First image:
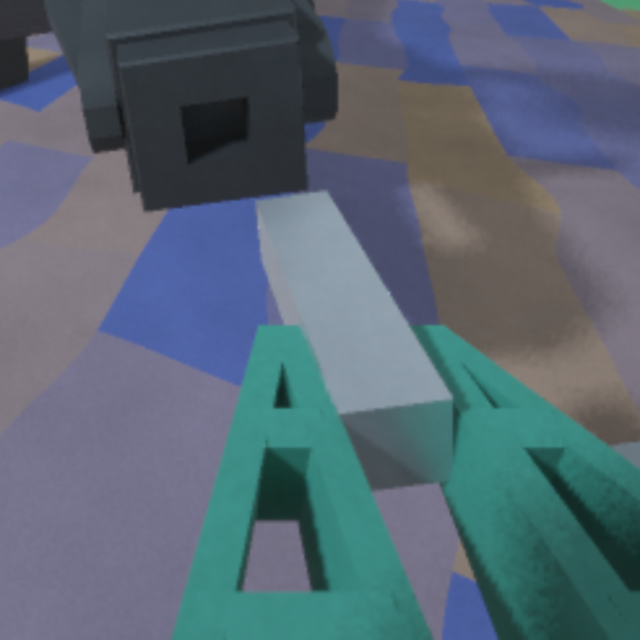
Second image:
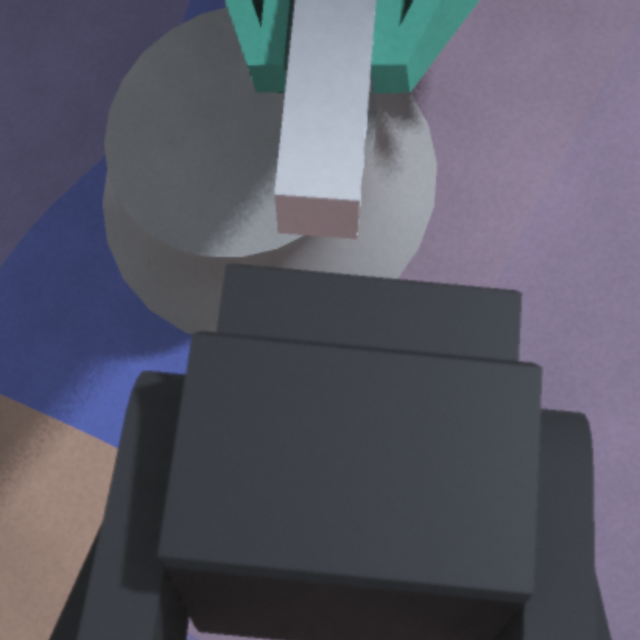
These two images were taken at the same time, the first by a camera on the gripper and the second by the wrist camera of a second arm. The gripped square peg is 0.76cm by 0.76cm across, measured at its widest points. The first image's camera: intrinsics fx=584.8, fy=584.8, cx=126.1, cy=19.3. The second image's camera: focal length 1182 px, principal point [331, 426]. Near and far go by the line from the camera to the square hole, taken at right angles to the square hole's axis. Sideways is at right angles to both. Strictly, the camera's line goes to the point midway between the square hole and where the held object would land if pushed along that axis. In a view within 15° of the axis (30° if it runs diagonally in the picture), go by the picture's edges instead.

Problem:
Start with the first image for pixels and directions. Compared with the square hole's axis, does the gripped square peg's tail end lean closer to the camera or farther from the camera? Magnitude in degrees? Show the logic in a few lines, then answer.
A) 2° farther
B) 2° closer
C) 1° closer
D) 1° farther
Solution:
Tip at [293, 225]
20 mm back along its center line: [371, 392]
If it were straight, that would be at [366, 402]
The difference has a component of 8.0 px closer to the camera
At about 9.46 px/mm, that's 8.0 / 9.46 = 0.8 mm
Its tail end leans asin(0.8 / 20) = 2° that way, so its tip points farther from the camera
Final answer: B
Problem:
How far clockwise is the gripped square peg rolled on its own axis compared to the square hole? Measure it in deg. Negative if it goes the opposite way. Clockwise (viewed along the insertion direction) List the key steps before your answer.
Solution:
Across its tip, its midline runs from [258, 230] to [328, 220]
Matched to the square hole, that would run from [258, 230] to [328, 220]
So it's rolled about 0°
Final answer: 0
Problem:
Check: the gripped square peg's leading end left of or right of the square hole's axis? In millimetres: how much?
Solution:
right, 4.6 mm
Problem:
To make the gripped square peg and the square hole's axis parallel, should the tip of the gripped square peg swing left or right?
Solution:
right
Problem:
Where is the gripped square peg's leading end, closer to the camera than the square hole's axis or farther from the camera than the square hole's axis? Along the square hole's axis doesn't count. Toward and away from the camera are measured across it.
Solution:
farther
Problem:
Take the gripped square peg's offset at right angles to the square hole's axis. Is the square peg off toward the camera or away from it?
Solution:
away
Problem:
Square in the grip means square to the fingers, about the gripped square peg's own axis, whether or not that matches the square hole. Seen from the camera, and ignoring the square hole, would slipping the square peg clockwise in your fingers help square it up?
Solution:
Yes
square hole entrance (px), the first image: [217, 131]
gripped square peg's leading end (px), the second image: [317, 217]
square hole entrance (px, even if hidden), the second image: [367, 336]
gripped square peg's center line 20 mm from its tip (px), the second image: [334, 31]
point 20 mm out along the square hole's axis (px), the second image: [387, 133]
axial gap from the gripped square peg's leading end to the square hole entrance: 13.5 mm
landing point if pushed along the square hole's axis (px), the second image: [301, 352]
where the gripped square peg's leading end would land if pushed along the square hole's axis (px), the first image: [264, 156]
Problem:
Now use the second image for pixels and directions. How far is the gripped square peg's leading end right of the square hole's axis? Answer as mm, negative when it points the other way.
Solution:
-5.5
